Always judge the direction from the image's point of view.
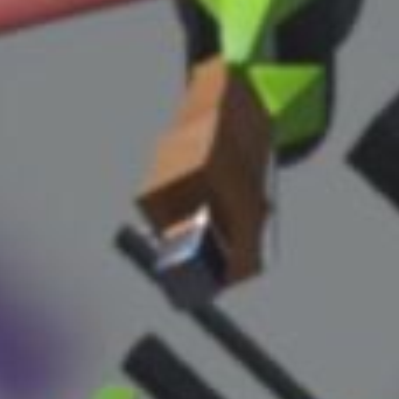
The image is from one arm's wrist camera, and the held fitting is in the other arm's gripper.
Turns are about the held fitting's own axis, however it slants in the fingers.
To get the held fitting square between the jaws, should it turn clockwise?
yes
